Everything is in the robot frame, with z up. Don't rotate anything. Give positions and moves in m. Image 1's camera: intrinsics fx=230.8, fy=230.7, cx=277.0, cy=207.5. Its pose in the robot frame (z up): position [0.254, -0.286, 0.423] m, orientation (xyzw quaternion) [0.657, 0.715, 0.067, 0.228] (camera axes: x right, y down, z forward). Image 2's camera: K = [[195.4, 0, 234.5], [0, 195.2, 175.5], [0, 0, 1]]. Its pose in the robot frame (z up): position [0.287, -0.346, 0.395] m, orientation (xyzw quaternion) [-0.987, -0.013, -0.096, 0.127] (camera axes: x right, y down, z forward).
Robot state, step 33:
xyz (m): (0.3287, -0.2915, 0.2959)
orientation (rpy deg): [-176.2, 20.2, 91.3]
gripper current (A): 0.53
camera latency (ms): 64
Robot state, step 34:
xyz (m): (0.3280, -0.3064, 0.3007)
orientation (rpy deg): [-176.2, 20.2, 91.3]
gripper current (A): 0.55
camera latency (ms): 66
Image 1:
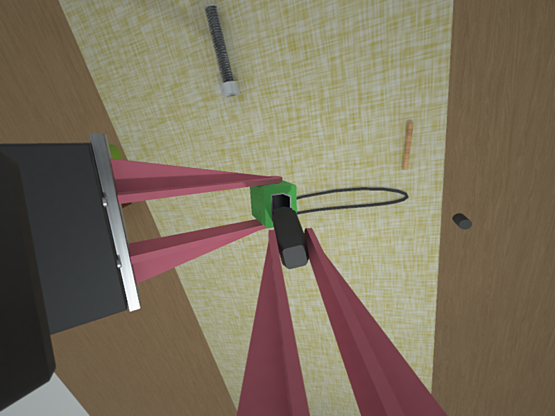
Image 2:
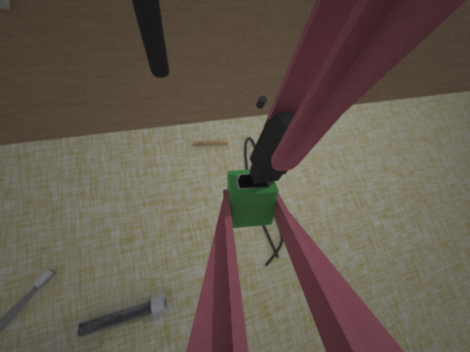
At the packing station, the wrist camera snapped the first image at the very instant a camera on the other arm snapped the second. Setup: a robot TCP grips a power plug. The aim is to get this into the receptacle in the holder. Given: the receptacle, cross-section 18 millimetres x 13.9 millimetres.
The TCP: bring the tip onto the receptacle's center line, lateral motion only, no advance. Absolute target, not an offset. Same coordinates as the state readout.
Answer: (0.3215, -0.3068, 0.2999)

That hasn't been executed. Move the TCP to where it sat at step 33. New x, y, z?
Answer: (0.3287, -0.2915, 0.2959)

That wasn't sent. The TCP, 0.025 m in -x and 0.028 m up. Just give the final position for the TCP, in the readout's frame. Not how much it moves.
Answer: (0.3030, -0.3064, 0.3287)
